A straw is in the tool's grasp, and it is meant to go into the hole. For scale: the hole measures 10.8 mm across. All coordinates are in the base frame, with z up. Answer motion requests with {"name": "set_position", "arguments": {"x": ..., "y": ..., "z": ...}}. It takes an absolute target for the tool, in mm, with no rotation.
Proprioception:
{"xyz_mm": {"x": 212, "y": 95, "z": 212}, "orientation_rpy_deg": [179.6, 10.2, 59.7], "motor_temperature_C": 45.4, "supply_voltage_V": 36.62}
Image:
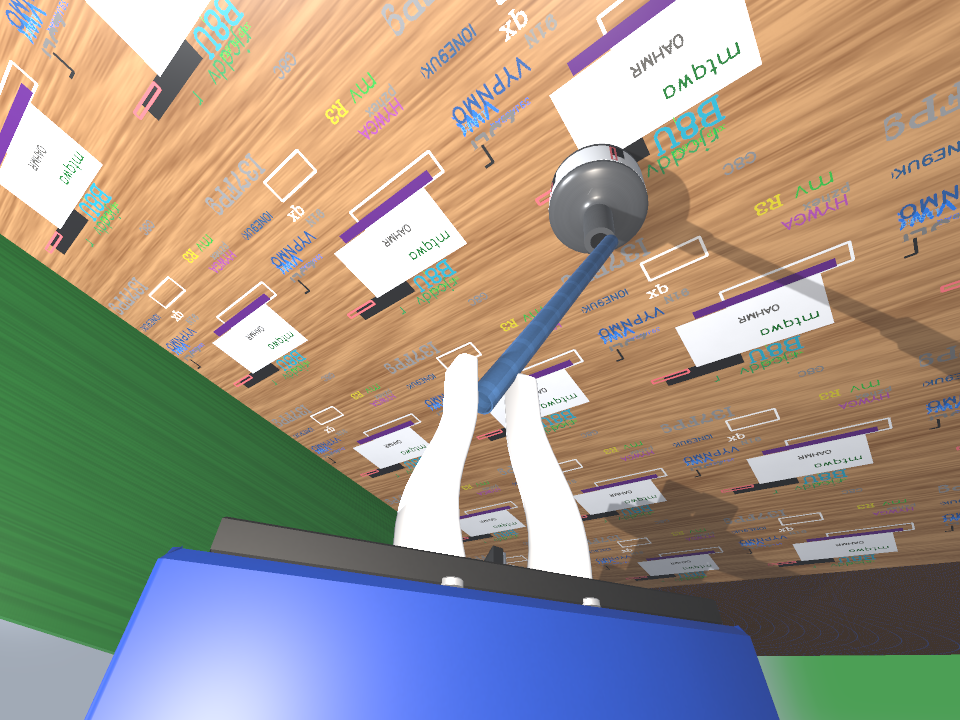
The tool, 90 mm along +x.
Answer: {"name": "set_position", "arguments": {"x": 302, "y": 95, "z": 212}}
